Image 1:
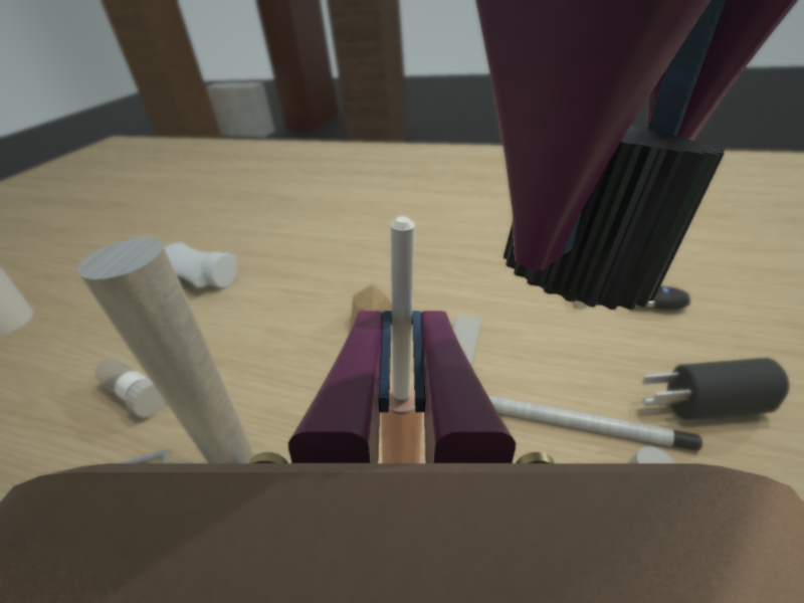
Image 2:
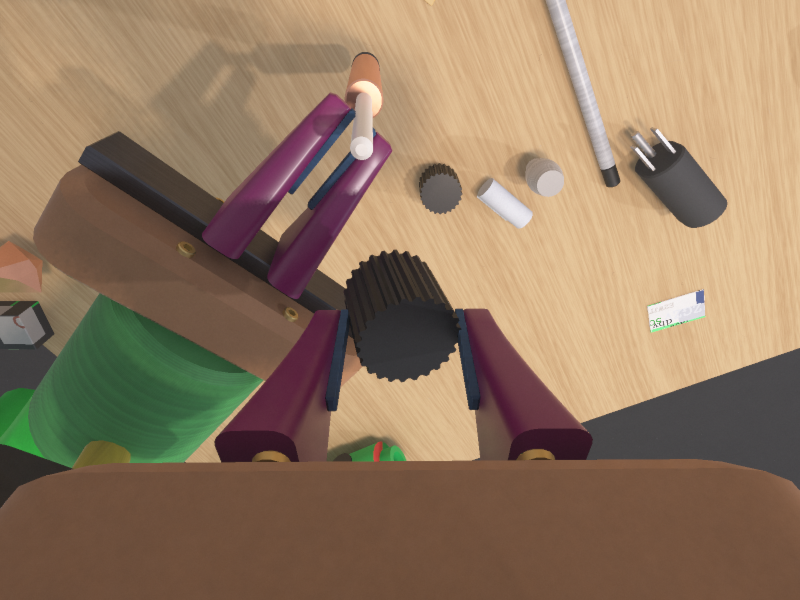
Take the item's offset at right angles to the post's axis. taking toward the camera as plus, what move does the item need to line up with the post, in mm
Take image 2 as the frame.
+37.1 mm

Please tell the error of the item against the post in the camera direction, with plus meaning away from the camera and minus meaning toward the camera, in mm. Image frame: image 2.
+37.1 mm

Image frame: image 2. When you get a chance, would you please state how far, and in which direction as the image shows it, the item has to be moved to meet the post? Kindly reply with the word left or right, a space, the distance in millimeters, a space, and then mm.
left 5.8 mm

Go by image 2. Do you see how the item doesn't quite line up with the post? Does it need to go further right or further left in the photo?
It needs to go further left.

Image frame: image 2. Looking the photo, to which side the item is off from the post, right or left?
Right

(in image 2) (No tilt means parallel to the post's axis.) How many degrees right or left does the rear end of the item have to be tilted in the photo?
10.0° left.

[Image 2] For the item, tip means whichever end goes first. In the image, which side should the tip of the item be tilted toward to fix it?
Right

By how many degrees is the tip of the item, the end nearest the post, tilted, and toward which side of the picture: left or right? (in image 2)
10.0° to the left
